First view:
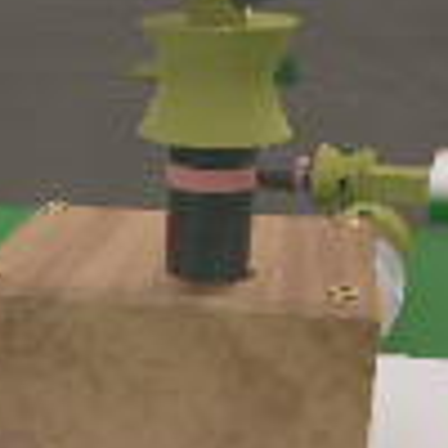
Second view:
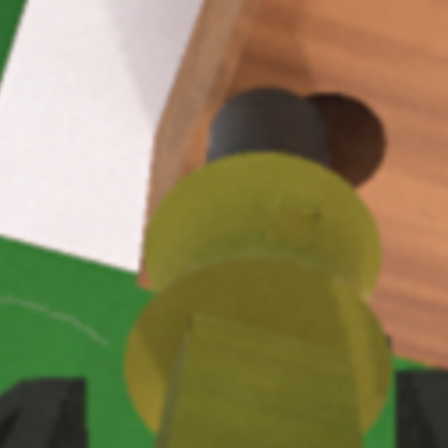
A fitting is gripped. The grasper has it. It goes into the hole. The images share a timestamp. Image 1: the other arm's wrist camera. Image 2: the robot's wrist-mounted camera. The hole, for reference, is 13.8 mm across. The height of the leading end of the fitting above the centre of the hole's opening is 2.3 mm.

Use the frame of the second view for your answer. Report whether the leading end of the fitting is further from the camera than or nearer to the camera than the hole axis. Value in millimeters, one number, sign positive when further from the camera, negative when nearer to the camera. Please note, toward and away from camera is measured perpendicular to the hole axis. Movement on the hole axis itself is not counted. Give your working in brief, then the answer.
The second view: tip at (268, 136), hole at (326, 145)
The first view: tip at (206, 270), hole at (212, 272)
Let g be the gap along the axis, d the offset away from the second view's camera, and s the offset to the right in the second view
s ≈ -6.5 mm
In the second view it looks -1.7 mm out along the axis: 0.52 g + 0.85 d + 0.03 s = -1.7
In the first view it looks 0.2 mm out along the axis: 0.96 g + 0.08 d + 0.26 s = 0.2
Solving: g = 2.2 mm, d = -3.1 mm
=> -3.1
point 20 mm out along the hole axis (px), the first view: (218, 151)
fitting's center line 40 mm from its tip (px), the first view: (220, 10)
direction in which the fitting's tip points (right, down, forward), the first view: [0.01, 0.92, 0.38]
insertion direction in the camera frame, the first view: [0.02, 0.94, 0.34]
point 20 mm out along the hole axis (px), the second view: (337, 250)
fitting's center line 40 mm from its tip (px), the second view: (257, 381)
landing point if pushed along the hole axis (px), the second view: (267, 125)
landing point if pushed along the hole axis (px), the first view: (205, 284)
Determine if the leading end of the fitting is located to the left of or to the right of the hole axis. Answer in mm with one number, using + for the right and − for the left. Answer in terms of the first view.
-1.0
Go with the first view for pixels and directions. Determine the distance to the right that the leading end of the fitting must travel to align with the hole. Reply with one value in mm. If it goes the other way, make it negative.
1.0
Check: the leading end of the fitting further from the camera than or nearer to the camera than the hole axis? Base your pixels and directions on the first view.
nearer
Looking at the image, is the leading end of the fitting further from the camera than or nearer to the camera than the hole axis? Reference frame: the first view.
nearer
